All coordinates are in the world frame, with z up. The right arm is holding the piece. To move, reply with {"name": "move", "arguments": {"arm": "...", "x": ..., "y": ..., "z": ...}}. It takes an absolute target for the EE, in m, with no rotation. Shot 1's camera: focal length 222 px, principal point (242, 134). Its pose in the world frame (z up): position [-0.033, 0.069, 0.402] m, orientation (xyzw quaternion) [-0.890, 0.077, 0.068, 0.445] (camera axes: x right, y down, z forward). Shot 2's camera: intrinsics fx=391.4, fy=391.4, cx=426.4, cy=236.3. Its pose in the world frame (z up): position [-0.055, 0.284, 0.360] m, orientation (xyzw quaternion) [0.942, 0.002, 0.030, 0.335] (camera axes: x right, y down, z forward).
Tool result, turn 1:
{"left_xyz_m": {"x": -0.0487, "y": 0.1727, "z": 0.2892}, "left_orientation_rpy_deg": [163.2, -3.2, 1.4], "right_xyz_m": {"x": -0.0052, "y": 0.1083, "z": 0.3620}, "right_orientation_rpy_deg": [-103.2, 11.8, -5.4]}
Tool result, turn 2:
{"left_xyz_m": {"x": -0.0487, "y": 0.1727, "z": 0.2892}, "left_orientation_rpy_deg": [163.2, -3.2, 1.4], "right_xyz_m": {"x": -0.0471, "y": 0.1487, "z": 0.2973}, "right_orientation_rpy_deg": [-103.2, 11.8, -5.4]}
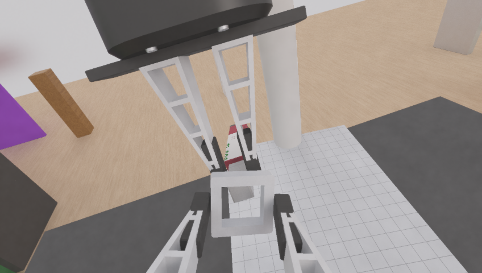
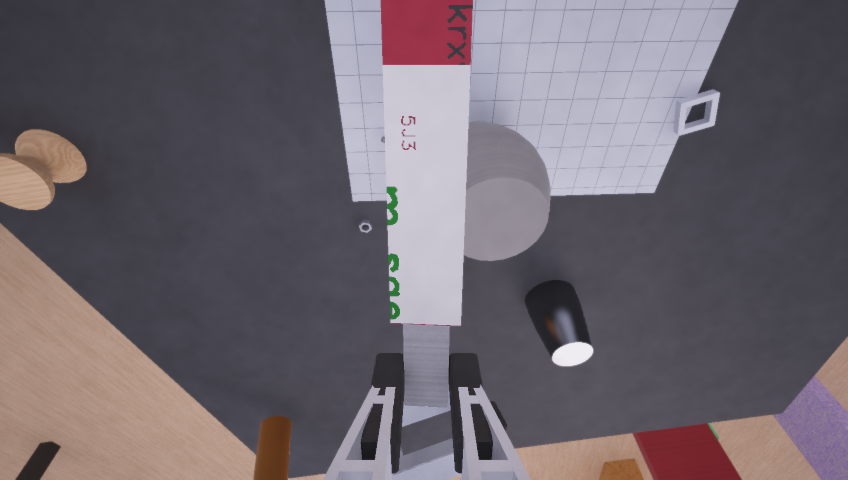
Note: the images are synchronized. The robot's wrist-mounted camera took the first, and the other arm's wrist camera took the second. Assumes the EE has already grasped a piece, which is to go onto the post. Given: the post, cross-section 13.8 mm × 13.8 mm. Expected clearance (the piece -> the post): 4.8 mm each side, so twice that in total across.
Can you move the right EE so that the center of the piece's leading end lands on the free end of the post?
{"name": "move", "arguments": {"arm": "right", "x": -0.0475, "y": 0.1574, "z": 0.2929}}

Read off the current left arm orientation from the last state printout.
[163.2, -3.2, 1.4]

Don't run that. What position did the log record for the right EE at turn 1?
{"x": -0.0052, "y": 0.1083, "z": 0.3620}
